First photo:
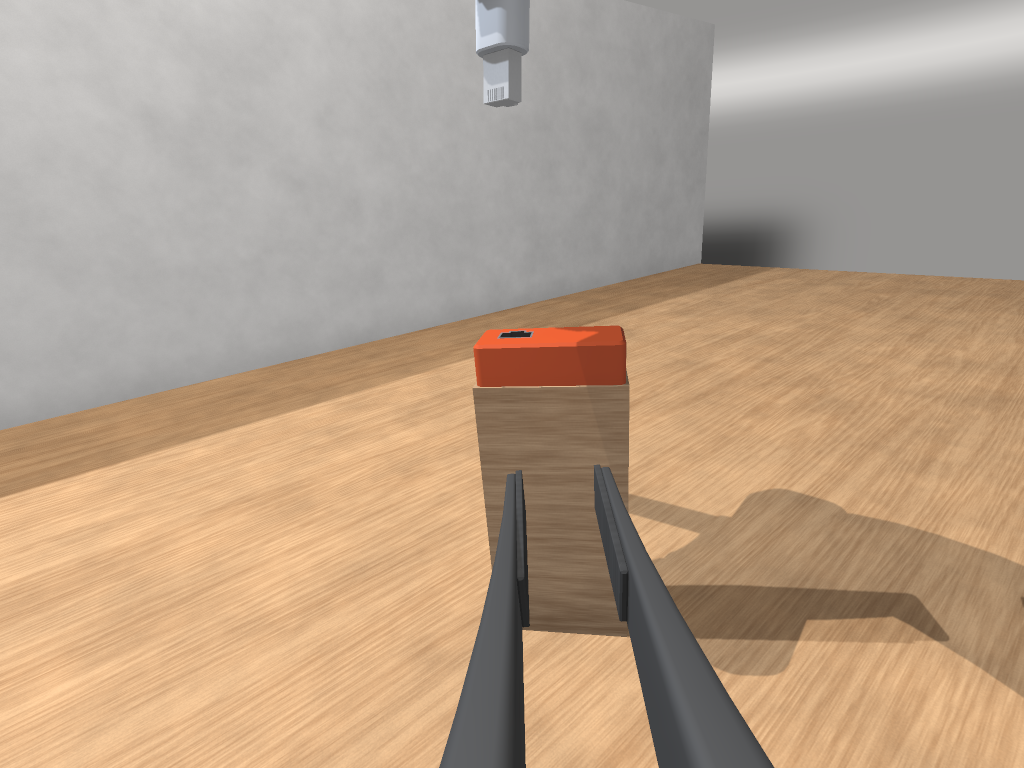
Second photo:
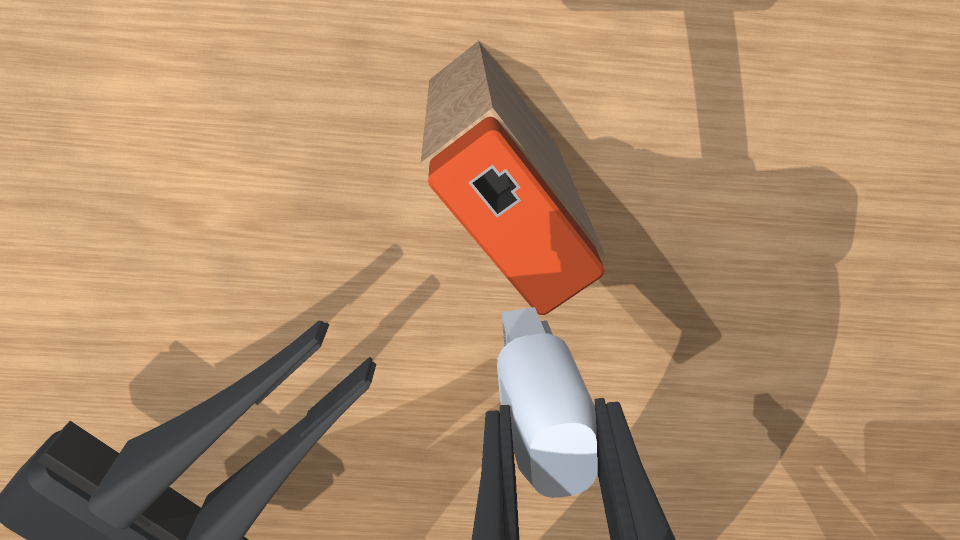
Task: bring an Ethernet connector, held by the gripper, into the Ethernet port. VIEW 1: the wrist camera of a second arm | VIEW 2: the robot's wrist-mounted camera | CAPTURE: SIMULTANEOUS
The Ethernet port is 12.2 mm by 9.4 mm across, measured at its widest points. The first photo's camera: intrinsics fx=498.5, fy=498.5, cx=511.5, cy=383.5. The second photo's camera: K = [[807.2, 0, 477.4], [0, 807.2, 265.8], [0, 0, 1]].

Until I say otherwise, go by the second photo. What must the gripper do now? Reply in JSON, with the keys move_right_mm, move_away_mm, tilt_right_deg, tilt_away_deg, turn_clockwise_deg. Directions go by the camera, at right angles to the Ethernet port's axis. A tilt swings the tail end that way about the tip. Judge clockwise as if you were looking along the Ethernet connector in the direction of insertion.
{"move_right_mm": -0.5, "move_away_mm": -0.9, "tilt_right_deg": -5, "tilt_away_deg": -2, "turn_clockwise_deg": -32}
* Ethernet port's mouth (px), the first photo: (515, 335)
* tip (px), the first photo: (502, 103)
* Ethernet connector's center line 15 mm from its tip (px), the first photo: (502, 53)
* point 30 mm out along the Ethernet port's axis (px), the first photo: (510, 259)
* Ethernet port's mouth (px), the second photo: (494, 191)
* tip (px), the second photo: (519, 334)
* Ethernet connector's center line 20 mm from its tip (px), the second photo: (539, 391)
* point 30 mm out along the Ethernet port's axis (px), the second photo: (500, 230)
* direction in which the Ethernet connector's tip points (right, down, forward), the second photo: [-0.13, -0.43, 0.90]
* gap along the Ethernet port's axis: 82.6 mm
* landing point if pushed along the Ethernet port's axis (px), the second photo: (497, 194)
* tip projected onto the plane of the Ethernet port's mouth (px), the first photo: (518, 334)
